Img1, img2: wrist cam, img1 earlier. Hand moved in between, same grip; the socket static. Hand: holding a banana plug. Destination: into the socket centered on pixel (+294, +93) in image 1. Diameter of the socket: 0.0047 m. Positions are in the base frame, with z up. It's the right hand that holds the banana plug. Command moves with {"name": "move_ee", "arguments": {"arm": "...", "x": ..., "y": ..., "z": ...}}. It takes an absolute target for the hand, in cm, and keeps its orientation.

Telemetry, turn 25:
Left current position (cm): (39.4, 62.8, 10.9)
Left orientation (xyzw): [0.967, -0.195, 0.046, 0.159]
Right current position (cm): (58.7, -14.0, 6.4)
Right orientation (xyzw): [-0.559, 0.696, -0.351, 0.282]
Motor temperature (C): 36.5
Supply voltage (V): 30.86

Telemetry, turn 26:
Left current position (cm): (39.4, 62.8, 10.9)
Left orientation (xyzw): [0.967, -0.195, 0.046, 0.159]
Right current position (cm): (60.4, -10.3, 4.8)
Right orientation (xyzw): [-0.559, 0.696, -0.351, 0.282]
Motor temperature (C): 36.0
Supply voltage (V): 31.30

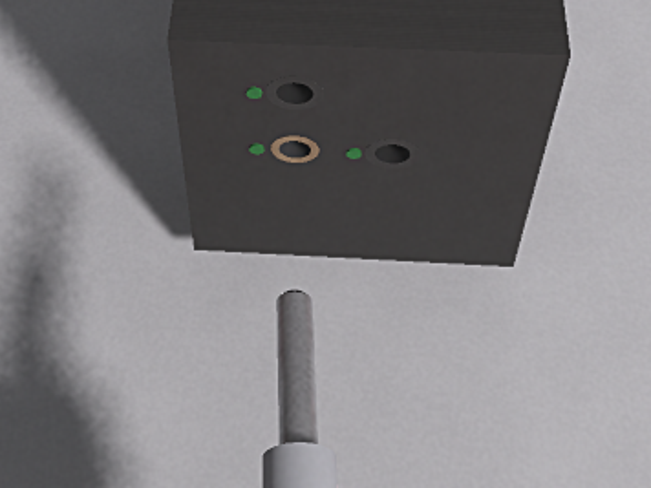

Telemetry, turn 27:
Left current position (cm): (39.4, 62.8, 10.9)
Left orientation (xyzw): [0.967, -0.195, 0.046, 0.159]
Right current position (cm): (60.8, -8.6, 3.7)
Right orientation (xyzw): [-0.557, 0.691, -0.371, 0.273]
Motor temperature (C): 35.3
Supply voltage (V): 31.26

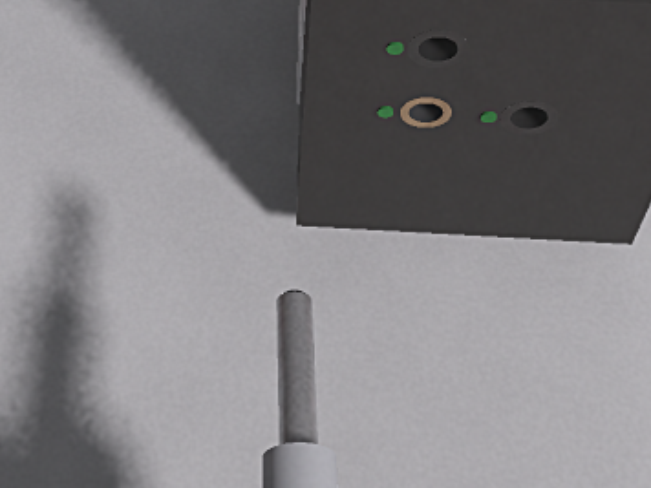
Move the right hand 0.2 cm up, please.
{"name": "move_ee", "arguments": {"arm": "right", "x": 60.8, "y": -8.6, "z": 3.9}}
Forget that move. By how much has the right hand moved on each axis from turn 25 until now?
(2.1, 5.4, -2.7)
